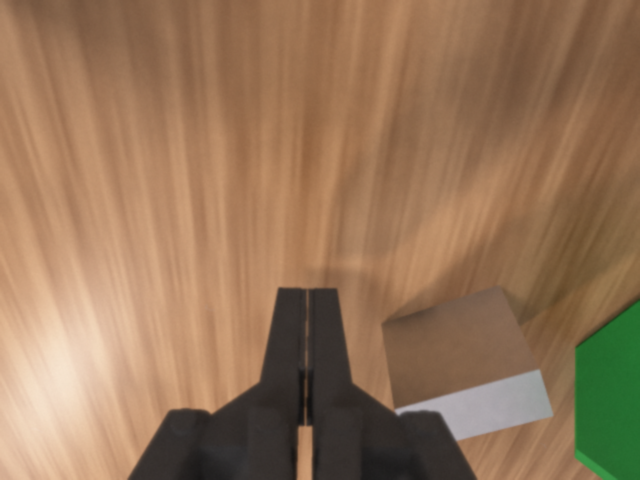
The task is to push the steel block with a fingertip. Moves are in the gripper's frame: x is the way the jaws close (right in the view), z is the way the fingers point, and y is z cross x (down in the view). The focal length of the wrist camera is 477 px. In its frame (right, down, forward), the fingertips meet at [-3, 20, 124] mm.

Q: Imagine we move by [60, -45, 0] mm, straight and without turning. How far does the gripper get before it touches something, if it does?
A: All the way

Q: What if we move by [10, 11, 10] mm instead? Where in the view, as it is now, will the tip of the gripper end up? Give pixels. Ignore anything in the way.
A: [342, 320]

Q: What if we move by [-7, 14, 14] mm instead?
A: [285, 317]

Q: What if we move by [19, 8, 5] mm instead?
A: [374, 325]
